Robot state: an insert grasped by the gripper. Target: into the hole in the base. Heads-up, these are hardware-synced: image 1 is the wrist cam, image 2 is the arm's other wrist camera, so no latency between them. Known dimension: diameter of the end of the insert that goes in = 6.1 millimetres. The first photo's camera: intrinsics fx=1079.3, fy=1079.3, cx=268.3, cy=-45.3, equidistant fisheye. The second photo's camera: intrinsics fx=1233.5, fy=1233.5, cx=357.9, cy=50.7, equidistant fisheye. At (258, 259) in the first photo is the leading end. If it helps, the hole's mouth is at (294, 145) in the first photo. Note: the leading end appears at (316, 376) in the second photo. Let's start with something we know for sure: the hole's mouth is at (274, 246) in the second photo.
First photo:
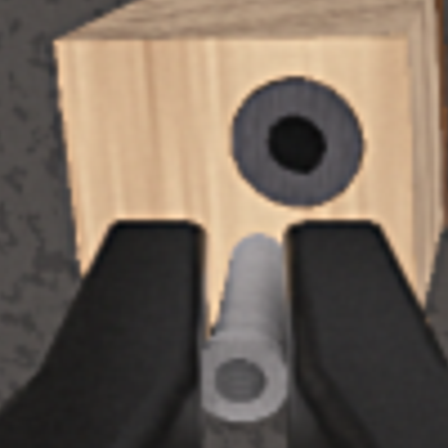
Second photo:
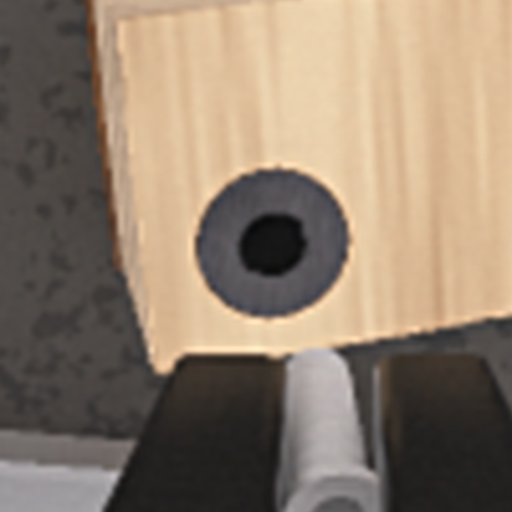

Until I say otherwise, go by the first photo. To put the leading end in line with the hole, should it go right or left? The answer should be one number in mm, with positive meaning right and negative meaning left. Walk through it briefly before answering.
Leading end at (258, 259), hole at (294, 145)
Gap along the axis ≈ 40.6 mm
Pushed straight in, it lands at (326, 148)
Its miss has a component of 32.1 px right
Scale that way ≈ 6.9 px/mm
Offset = 32.1 / 6.9 = 4.7 mm
So: -4.7
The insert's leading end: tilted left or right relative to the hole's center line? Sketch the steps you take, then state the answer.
Leading end at (258, 259)
20 mm back along its center line: (245, 345)
If it were straight, that would be at (206, 344)
The difference has a component of 38.8 px right
At about 10.77 px/mm, that's 38.8 / 10.77 = 3.6 mm
Its rear end leans asin(3.6 / 20) = 10° that way, so its leading end points left
So: left
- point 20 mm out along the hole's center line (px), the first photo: (261, 192)
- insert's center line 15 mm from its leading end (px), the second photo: (327, 450)
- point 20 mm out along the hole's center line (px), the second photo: (312, 300)
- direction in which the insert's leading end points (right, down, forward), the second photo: [-0.09, -0.16, 0.98]
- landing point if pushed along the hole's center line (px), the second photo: (237, 248)
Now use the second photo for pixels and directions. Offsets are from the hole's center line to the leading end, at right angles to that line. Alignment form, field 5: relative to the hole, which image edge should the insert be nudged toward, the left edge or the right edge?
Right edge
